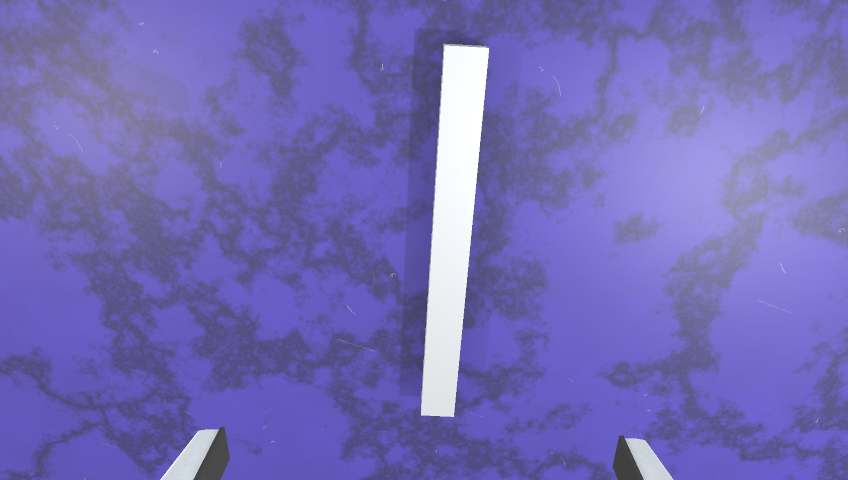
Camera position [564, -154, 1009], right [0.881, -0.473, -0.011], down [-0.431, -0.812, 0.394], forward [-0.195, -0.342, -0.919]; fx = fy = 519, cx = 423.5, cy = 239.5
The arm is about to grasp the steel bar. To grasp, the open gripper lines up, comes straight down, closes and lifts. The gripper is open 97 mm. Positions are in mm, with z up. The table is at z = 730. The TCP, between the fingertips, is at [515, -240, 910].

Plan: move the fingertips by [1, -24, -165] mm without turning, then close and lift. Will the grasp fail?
No.
